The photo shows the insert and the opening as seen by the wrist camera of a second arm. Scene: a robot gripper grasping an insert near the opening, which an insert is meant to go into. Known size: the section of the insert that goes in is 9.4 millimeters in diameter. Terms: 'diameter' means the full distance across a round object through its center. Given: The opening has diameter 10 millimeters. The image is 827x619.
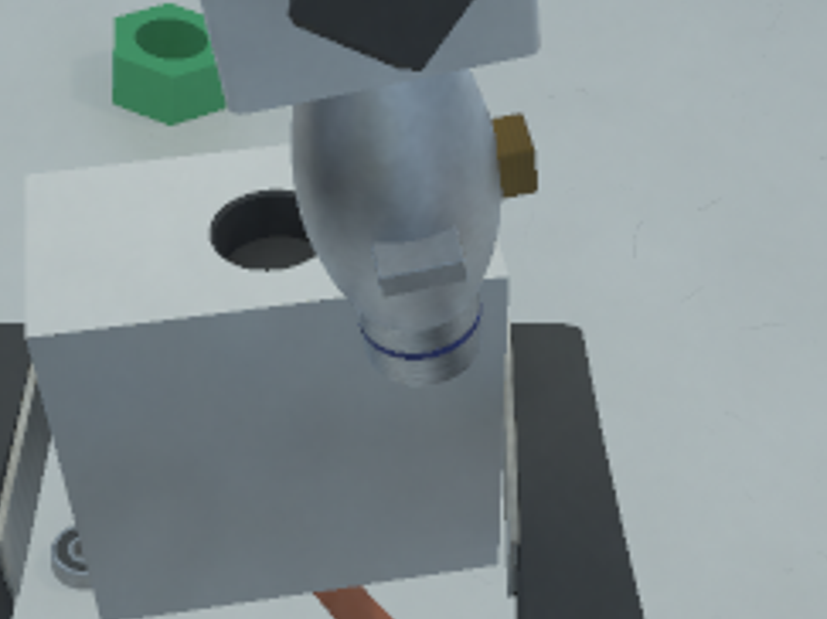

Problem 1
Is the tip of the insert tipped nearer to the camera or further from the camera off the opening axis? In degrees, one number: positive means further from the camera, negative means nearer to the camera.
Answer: 3

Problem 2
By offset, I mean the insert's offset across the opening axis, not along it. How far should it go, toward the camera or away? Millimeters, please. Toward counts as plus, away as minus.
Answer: -16.8 mm

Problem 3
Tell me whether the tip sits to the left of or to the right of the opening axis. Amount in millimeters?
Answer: 12.0 mm right

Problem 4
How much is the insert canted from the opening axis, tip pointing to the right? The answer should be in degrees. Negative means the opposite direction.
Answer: 6
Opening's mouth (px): (271, 229)
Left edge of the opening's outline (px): (213, 232)
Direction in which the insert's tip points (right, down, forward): [0.10, 0.64, 0.76]
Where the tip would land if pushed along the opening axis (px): (425, 358)
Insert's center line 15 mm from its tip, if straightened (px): (422, 195)
